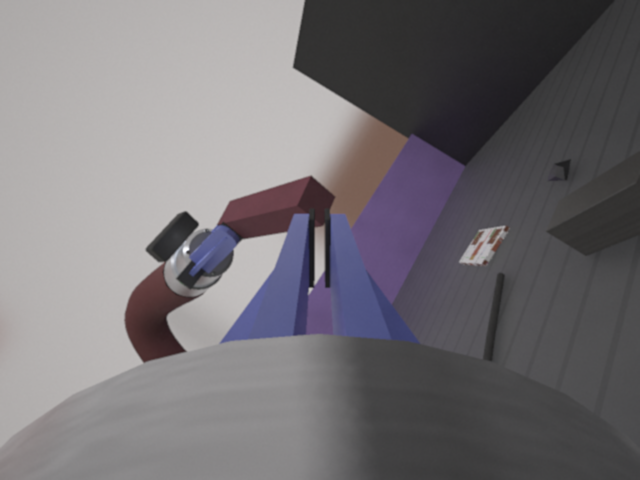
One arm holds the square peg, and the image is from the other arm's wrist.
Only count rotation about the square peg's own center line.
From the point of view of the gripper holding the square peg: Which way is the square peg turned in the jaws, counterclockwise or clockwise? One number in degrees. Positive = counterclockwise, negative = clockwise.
-12
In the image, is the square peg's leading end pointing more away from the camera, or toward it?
toward
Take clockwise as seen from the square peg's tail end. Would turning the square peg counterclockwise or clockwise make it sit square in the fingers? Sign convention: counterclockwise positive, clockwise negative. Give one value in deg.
+12
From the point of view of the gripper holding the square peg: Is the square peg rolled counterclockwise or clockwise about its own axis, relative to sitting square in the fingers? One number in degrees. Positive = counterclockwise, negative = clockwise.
-12
